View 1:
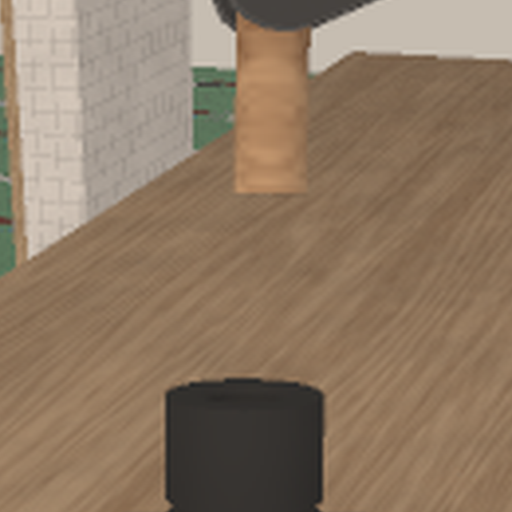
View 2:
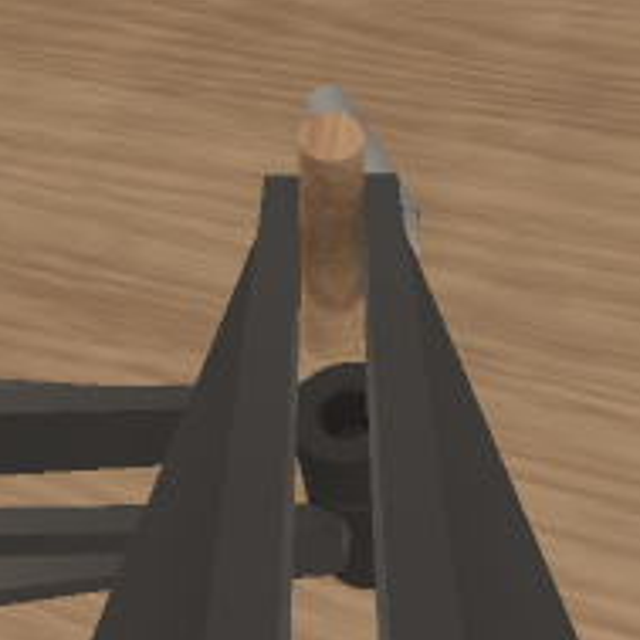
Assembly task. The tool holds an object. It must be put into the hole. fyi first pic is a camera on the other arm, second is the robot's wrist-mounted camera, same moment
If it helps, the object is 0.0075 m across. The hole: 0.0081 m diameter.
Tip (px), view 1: (270, 193)
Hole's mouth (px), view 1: (244, 393)
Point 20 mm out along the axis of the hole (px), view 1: (245, 202)
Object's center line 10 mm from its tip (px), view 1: (272, 94)
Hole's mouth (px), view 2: (347, 411)
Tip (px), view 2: (332, 337)
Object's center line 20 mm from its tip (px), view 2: (331, 243)
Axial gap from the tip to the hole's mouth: 20.9 mm
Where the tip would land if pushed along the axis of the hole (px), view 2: (349, 426)
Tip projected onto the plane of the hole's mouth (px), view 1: (268, 393)
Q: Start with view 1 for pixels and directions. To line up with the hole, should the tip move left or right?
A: Left
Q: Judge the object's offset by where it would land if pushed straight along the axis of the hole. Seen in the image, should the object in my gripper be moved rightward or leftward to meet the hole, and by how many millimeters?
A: Leftward, 2.5 mm
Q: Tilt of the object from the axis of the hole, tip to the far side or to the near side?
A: Near side
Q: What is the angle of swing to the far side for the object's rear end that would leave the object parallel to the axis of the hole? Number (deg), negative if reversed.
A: -6
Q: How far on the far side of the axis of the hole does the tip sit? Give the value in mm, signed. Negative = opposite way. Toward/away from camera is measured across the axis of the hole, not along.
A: 0.5
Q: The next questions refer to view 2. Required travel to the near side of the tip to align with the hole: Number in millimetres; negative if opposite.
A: -2.6
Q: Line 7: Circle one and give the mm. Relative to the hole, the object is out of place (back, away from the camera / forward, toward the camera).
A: Forward, toward the camera, 2.6 mm
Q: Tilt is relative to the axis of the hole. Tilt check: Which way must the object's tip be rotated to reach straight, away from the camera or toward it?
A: The tip must be rotated 3° toward the camera.
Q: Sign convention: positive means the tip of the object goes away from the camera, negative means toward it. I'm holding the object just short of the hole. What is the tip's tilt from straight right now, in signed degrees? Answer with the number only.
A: 3
